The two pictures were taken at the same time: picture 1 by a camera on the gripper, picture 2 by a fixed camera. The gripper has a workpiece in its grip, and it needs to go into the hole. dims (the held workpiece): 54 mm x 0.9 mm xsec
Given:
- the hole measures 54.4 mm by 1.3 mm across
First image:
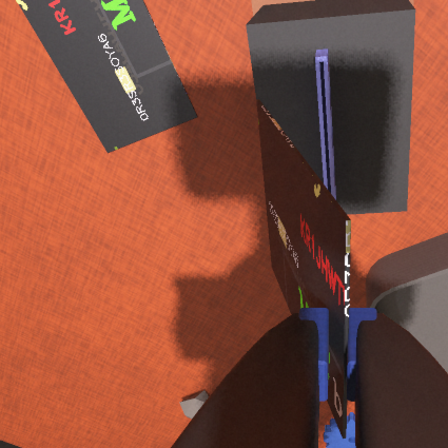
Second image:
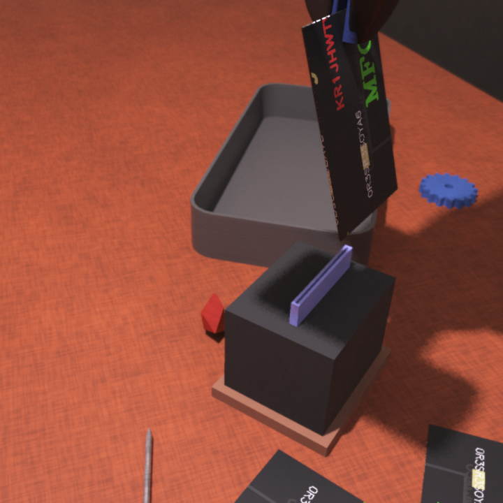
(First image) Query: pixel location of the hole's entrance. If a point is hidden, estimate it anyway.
x=326, y=144

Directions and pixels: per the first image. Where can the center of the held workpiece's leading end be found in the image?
x=266, y=191

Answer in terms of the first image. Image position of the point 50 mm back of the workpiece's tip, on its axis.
x=303, y=264

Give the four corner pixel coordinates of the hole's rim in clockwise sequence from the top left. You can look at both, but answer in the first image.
x=319, y=65, x=323, y=64, x=332, y=210, x=329, y=210

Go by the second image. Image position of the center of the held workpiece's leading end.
x=370, y=213

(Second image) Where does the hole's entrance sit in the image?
x=323, y=273

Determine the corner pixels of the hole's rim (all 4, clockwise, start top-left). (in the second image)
x=345, y=248, x=348, y=248, x=298, y=302, x=296, y=301

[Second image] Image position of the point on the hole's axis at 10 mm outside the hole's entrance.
x=325, y=257

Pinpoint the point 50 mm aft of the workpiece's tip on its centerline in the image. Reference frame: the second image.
x=353, y=103

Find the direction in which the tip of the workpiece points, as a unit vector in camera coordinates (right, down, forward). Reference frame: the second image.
[0.22, 0.88, 0.43]

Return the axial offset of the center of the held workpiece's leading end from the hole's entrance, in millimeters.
42 mm

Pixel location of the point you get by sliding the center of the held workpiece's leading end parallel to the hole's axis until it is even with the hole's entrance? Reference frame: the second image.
x=358, y=286

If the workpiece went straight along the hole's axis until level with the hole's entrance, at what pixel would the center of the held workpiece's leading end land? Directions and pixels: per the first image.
x=278, y=148

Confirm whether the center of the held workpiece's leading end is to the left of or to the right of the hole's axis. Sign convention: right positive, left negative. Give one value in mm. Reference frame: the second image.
18

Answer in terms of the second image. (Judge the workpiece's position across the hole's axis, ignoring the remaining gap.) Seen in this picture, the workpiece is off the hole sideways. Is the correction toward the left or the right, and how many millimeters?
Toward the left, 18 mm

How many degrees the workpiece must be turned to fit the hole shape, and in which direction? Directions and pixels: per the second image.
3° counterclockwise

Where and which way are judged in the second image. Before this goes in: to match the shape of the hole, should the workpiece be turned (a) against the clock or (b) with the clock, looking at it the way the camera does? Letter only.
a

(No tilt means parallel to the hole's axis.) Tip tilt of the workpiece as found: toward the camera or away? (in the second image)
As found, the tip is tilted 7° toward the camera.

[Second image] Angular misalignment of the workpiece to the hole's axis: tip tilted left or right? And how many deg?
Right, 16°

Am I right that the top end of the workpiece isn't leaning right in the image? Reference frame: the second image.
Yes

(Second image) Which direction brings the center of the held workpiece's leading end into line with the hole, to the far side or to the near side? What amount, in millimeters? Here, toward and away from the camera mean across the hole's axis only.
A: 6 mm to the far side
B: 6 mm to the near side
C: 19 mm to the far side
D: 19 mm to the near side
A

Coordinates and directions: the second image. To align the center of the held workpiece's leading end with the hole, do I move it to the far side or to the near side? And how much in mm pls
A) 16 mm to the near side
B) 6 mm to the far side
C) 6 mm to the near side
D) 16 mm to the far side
B

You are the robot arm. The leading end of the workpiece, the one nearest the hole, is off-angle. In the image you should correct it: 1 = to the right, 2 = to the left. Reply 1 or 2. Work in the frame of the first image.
1

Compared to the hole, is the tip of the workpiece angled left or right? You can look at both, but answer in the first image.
Left.
